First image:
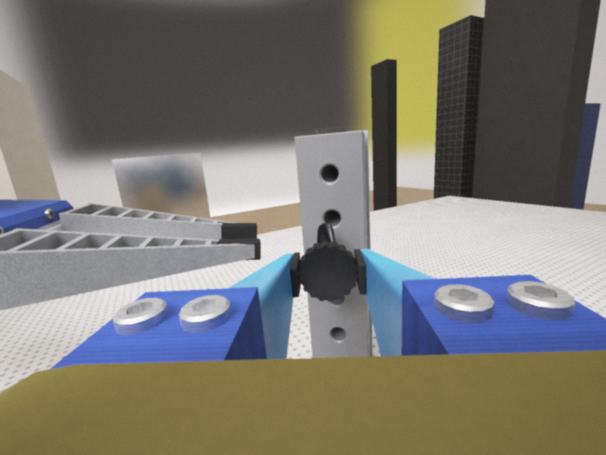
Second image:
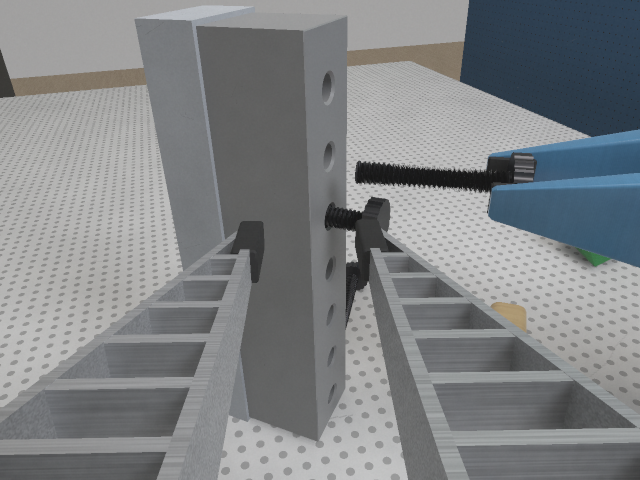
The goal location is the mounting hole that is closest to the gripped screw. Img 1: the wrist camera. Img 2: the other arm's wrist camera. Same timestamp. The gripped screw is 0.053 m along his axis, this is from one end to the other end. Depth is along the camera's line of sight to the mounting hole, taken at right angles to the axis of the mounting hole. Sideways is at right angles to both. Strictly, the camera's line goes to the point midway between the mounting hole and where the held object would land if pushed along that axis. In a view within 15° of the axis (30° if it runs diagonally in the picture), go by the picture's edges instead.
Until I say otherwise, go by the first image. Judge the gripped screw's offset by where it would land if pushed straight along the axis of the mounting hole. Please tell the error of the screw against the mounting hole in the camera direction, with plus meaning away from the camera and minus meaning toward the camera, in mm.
+4 mm
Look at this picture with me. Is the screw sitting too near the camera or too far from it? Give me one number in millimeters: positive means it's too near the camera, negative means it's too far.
-4 mm
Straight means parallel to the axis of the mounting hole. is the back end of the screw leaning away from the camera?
no
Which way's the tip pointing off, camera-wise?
Away from the camera.
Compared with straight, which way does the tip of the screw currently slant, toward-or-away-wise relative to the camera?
Away from the camera
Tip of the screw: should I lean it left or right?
Right.
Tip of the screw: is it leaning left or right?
Left.
